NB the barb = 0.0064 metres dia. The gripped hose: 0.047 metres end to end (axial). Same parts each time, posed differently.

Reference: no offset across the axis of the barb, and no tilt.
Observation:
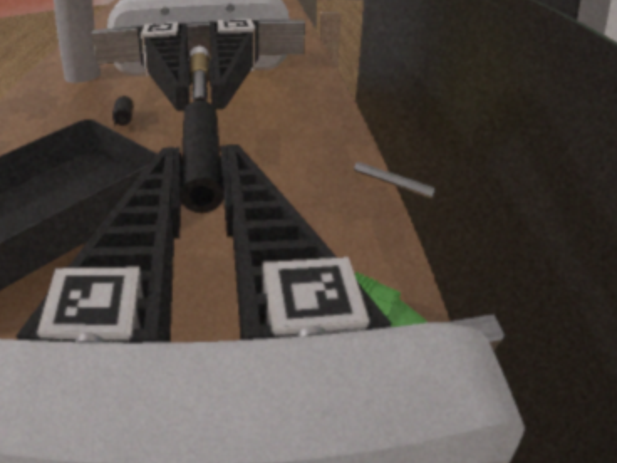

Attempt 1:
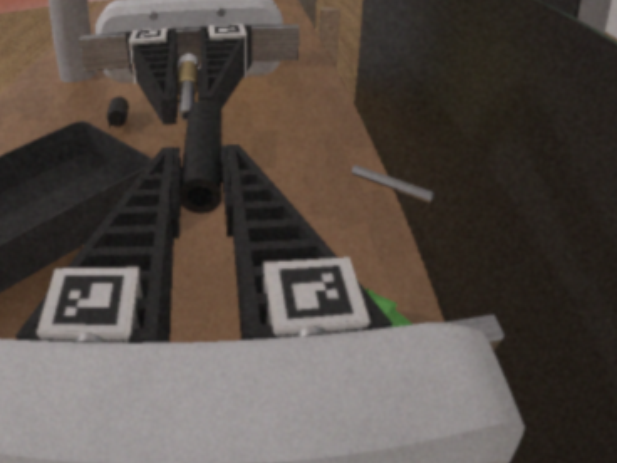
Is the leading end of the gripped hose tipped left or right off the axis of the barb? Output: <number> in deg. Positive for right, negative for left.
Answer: 3
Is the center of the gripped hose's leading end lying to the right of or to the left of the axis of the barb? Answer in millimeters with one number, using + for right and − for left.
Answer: 6.6
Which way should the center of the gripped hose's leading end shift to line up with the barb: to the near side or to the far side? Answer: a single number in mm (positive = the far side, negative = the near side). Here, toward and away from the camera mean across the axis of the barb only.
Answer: 1.3
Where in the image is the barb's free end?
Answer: (186, 115)

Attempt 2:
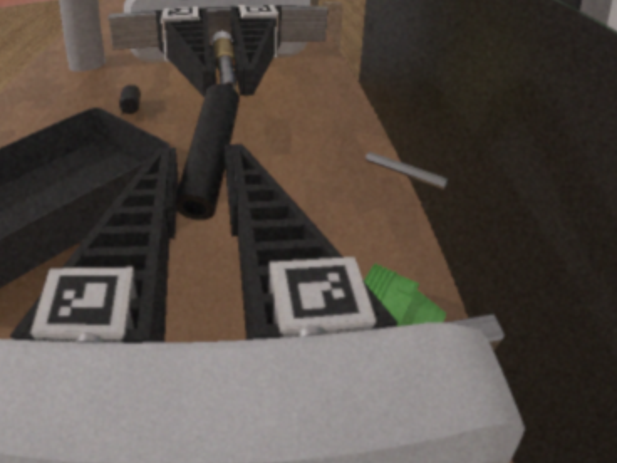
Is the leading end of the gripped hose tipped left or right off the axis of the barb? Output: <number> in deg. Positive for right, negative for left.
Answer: 14
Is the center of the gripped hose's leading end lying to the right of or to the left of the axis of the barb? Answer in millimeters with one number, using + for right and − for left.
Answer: -2.7
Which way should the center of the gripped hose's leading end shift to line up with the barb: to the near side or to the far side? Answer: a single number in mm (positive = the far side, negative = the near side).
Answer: 1.1
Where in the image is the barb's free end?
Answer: (229, 87)

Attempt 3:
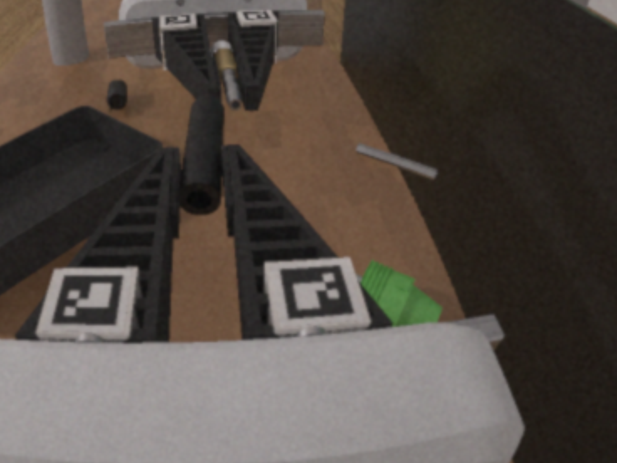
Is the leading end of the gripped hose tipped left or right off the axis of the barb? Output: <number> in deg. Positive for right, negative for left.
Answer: 7
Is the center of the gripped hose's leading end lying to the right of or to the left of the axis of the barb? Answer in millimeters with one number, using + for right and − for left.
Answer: -10.1
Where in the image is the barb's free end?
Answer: (235, 104)

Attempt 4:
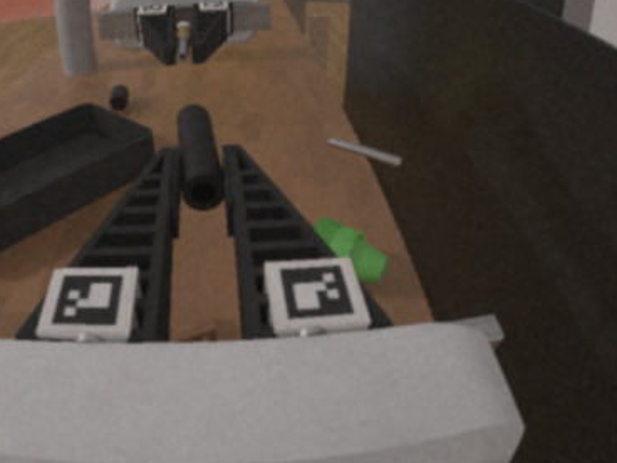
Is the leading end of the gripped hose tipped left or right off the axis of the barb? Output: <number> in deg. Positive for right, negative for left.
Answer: -3
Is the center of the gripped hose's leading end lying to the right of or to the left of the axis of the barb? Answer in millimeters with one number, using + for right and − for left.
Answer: 4.3
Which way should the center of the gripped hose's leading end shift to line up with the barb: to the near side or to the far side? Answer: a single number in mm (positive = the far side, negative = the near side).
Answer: 0.5
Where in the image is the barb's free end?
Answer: (183, 56)

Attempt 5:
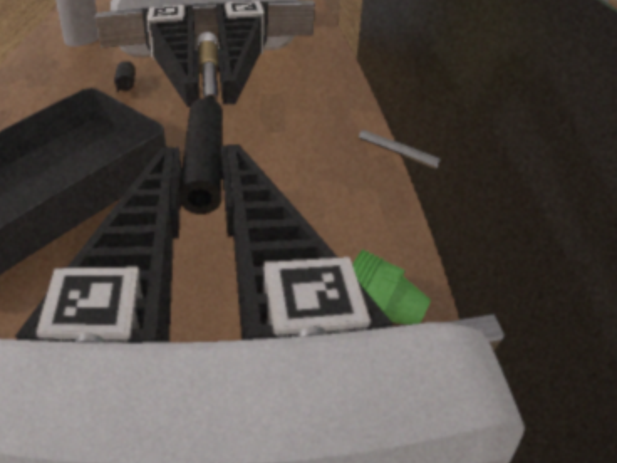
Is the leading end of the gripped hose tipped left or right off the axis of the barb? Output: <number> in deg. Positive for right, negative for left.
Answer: 3
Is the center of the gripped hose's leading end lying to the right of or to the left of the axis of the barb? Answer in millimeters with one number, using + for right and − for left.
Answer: -2.0
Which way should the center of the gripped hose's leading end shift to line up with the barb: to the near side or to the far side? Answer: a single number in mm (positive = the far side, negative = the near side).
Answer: -0.1
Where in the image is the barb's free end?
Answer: (211, 99)
